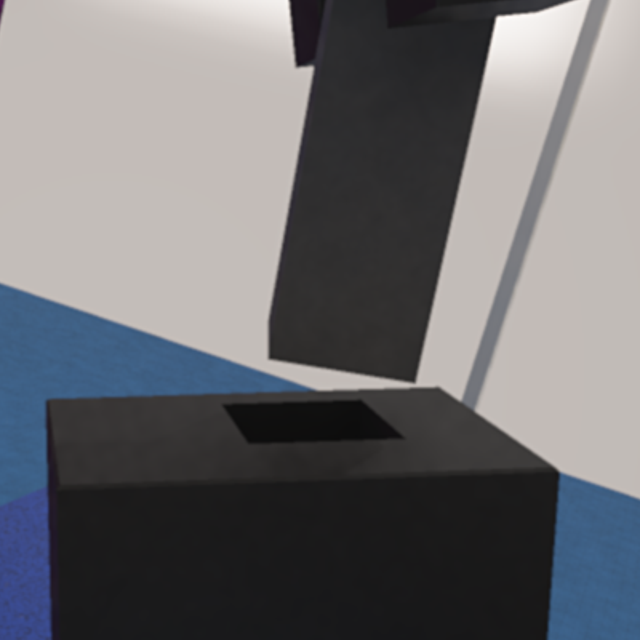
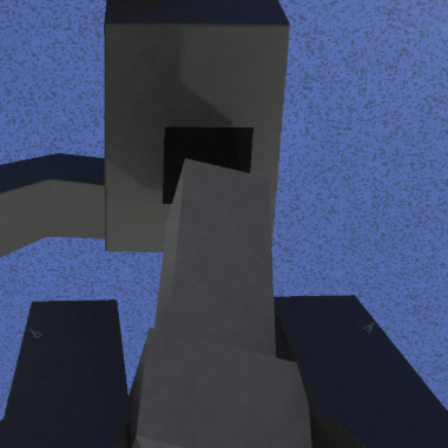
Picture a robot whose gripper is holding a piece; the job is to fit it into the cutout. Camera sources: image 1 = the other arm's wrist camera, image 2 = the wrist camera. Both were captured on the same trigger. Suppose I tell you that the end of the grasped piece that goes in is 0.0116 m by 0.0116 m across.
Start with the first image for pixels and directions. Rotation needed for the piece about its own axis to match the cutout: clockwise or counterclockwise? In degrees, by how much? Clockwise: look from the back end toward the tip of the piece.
counterclockwise, 12 degrees

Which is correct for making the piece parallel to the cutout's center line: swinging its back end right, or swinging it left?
left

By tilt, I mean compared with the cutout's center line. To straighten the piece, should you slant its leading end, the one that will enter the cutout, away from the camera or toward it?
toward

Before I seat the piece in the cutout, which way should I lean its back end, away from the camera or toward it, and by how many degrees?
Away from the camera, by 4 degrees.

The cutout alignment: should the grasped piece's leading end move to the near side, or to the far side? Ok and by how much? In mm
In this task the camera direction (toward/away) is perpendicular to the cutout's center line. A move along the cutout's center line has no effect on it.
near side, 2 mm

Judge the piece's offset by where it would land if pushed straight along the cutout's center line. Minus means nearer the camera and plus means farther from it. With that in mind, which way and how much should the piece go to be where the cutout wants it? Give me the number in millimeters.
-2 mm

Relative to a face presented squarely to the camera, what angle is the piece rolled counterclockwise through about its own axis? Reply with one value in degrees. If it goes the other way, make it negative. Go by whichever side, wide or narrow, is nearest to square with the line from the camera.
6

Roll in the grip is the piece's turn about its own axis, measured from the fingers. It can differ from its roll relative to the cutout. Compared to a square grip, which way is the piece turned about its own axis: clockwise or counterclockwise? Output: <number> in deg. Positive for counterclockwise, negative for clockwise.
-10
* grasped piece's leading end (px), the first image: [337, 351]
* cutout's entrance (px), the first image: [308, 420]
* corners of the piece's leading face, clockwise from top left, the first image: [267, 321], [400, 343], [415, 383], [267, 359]
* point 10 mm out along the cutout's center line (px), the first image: [311, 301]
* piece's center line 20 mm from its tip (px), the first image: [386, 107]
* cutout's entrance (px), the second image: [207, 166]
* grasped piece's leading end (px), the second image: [216, 201]
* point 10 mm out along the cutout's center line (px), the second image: [212, 200]
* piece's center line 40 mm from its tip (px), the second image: [206, 436]
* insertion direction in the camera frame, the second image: [0.07, -0.40, 0.92]
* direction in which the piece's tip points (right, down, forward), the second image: [0.16, -0.51, 0.84]
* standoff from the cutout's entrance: 6 mm
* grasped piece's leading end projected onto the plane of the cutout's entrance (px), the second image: [213, 182]
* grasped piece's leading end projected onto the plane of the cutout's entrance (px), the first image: [335, 416]
